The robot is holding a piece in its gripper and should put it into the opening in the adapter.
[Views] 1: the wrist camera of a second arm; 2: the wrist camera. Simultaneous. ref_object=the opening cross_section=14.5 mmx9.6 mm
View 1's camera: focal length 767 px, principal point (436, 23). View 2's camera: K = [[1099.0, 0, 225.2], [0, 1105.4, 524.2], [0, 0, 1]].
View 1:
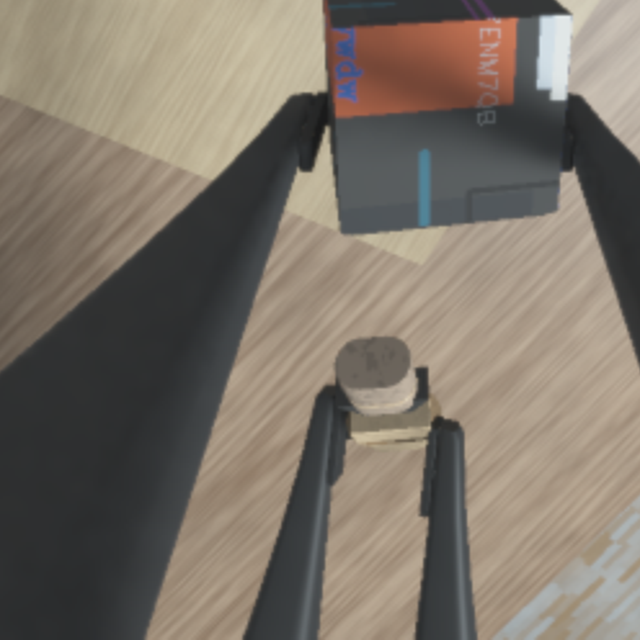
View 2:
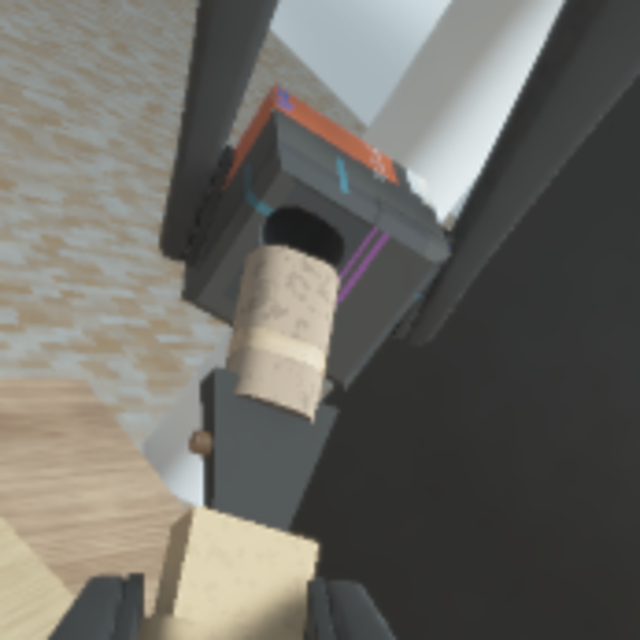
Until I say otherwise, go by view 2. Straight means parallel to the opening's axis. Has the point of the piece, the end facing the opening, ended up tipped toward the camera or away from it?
Toward the camera
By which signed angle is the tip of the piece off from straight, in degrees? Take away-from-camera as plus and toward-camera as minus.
-31°
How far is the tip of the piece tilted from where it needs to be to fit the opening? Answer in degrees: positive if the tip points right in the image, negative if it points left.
+13°
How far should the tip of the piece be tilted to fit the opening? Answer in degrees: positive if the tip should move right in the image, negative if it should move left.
-13°
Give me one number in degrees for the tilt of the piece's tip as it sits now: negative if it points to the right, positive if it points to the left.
-13°
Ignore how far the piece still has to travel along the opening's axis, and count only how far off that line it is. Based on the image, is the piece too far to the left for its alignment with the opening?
Yes
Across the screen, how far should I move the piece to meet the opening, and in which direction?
1.8 mm to the right
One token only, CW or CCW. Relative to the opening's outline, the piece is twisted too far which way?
CCW
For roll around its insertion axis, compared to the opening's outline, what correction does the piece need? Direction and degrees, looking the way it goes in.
Clockwise 6°
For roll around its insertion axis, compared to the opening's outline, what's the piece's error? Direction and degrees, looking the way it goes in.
Counterclockwise 6°
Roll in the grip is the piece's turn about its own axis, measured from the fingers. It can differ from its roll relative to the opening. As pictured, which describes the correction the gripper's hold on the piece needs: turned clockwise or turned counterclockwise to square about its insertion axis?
It needs to be turned counterclockwise.
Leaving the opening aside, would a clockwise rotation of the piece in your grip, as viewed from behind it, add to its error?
Yes
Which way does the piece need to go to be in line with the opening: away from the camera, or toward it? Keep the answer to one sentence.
It needs to go away from the camera.
